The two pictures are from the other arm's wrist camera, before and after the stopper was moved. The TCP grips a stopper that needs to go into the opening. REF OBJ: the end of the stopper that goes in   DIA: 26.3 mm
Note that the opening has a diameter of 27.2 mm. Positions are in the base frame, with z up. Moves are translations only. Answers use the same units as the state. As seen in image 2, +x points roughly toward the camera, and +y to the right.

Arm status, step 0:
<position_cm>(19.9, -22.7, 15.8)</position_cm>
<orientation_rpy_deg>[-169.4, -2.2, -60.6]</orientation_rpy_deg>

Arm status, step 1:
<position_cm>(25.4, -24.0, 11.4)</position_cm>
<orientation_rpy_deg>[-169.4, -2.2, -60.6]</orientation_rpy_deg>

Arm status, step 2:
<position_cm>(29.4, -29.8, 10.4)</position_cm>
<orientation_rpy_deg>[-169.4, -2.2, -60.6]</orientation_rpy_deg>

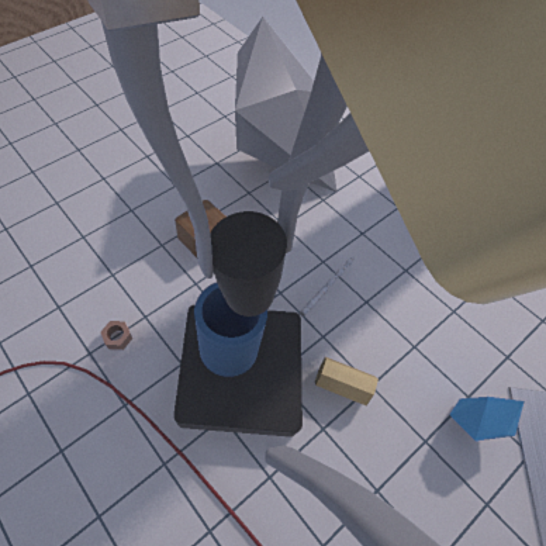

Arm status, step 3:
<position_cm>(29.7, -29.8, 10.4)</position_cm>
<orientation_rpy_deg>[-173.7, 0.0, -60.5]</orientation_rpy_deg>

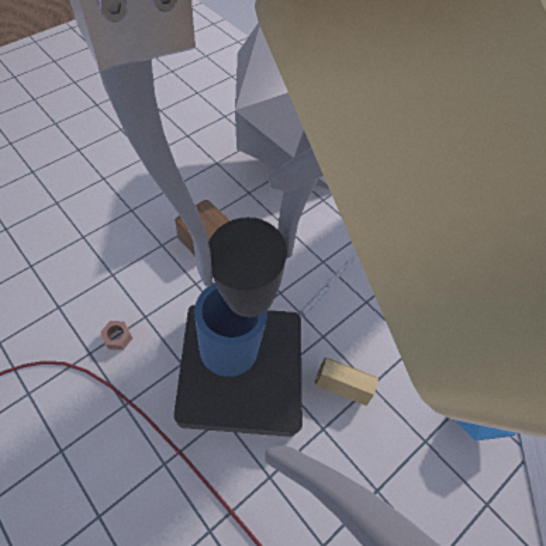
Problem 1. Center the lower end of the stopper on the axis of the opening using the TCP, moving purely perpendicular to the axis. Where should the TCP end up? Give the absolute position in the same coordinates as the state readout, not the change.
(30.1, -30.6, 10.4)
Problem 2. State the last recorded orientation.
[-173.7, 0.0, -60.5]
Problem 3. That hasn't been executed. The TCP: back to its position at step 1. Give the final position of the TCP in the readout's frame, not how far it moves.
(25.4, -24.0, 11.4)
